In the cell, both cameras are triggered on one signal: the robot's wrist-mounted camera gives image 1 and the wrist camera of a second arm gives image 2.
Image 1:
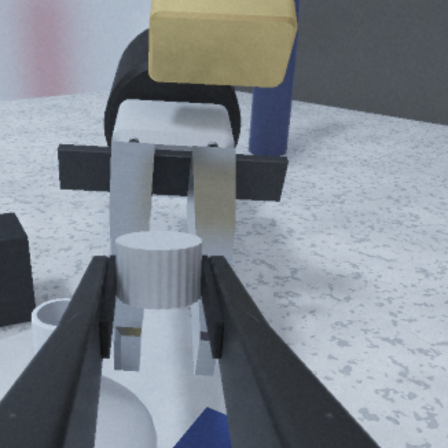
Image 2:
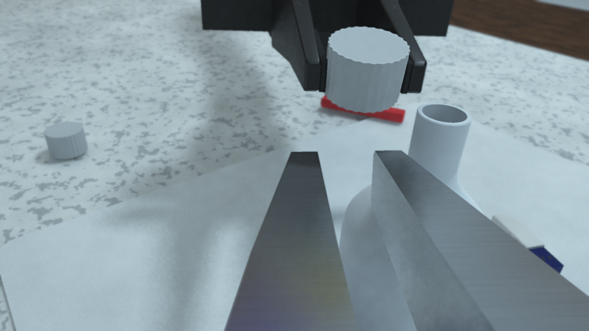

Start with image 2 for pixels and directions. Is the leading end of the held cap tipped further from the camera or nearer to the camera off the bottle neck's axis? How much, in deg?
9.5° further
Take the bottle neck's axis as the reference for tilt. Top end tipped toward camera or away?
toward
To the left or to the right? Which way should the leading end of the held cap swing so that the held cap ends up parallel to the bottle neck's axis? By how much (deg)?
3.3° right
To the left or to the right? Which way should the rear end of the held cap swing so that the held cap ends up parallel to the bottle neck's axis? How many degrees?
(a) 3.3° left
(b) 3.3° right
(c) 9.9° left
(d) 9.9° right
a
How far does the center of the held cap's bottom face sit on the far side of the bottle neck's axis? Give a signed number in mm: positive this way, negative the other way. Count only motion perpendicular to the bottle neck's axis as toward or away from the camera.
-7
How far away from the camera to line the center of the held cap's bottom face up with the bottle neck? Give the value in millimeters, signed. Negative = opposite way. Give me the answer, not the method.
+7
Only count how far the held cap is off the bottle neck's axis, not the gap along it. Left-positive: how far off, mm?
23 mm
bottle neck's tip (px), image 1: [61, 312]
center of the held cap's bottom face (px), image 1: [158, 295]
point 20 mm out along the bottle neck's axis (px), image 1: [55, 238]
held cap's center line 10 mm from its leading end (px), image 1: [158, 255]
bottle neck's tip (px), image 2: [444, 113]
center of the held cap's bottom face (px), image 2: [360, 91]
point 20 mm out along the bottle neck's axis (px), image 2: [461, 41]
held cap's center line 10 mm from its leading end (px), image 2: [366, 57]
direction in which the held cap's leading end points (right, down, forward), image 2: [-0.05, 0.75, 0.66]
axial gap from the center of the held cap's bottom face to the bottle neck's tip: 6 mm
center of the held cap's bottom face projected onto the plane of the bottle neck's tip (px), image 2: [358, 110]
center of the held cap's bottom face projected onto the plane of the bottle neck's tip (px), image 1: [158, 314]
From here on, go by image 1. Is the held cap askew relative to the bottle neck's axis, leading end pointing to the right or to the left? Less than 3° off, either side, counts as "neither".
neither
